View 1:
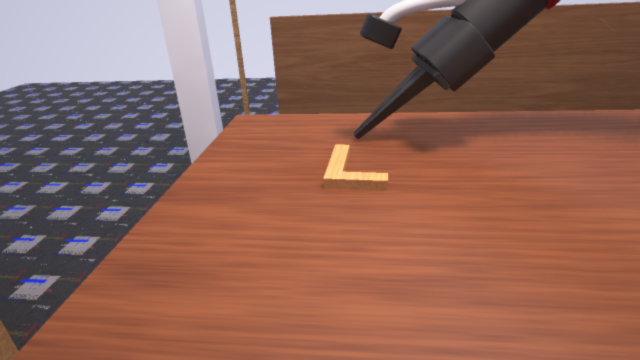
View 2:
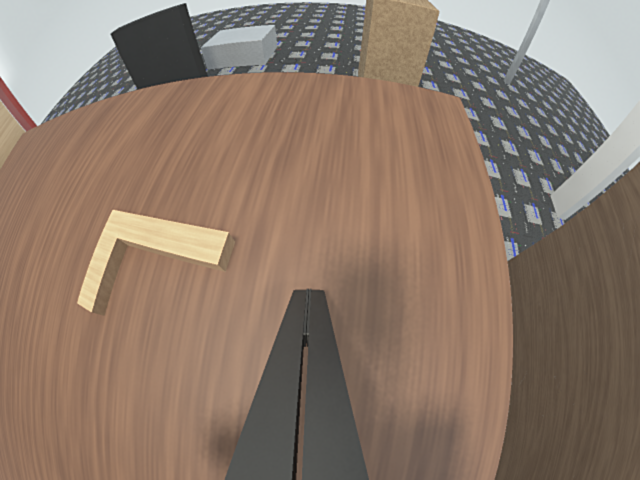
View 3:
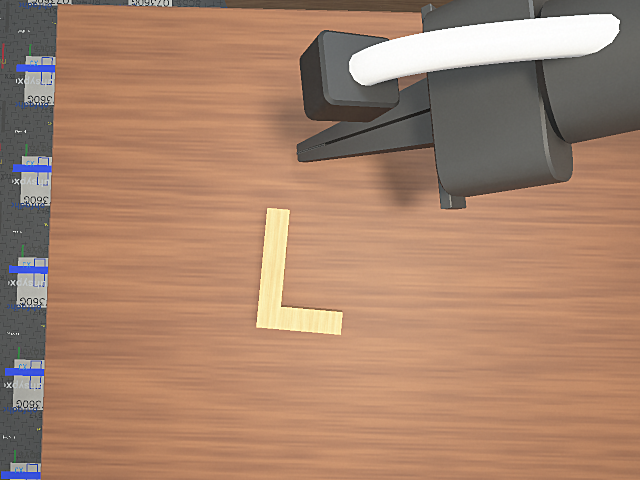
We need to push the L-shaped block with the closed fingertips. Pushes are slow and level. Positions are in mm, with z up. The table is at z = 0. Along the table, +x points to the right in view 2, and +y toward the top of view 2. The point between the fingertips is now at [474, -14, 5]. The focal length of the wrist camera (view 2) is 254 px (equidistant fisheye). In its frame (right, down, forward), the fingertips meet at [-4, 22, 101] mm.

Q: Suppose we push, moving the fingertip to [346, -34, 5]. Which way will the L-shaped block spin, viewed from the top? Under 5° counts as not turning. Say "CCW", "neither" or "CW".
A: CW
